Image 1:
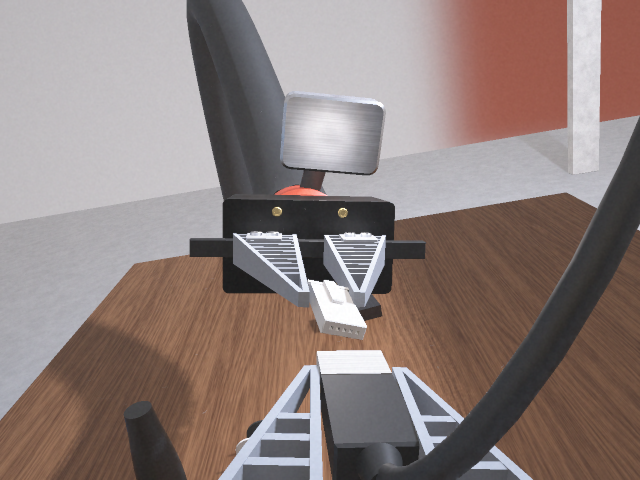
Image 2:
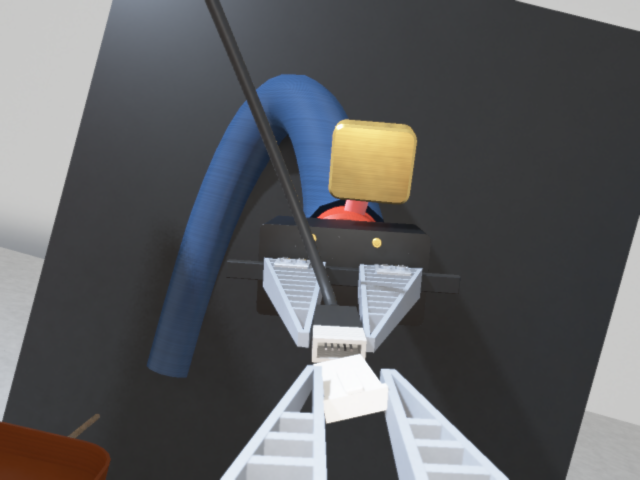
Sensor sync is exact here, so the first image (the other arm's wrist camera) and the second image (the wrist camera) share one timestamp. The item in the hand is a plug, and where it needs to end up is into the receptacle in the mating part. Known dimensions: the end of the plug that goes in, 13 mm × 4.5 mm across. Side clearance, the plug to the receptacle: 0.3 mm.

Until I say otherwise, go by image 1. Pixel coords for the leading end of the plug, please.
(344, 330)
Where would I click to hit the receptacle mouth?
(348, 365)
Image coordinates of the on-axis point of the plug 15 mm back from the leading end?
(334, 307)
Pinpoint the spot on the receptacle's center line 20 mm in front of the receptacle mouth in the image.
(338, 334)
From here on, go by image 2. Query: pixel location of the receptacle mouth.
(339, 351)
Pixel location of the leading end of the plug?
(338, 367)
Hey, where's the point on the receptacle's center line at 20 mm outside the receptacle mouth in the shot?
(342, 377)
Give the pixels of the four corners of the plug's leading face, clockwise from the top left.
(313, 364), (359, 354), (362, 370), (316, 380)
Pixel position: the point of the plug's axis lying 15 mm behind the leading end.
(347, 384)
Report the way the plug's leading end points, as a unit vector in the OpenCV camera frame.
[-0.11, -0.04, 0.99]
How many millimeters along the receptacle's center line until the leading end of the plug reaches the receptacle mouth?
18.0 mm
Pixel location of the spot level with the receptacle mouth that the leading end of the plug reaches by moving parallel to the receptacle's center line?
(335, 344)
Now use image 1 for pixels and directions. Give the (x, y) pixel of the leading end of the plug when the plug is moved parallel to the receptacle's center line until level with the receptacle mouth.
(353, 357)
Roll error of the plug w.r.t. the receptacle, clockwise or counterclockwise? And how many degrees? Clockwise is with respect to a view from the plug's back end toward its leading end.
14° counterclockwise
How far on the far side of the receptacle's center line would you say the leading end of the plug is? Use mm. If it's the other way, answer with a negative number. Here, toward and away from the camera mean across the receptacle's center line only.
-1.6
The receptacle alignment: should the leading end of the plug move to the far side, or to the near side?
far side
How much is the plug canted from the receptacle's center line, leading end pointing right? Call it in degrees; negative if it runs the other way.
3
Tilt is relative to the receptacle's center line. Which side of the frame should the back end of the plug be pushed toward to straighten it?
Right
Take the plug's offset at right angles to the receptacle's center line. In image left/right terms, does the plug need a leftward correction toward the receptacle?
Yes
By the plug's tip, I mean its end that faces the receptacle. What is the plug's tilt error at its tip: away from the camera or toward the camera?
The tip is off by 7° away from the camera.
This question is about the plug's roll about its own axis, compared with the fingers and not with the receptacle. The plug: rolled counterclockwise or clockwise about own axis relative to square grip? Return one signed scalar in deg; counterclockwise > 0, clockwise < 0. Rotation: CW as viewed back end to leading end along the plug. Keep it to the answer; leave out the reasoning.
14
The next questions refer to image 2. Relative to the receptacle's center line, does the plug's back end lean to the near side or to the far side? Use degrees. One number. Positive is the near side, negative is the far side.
5
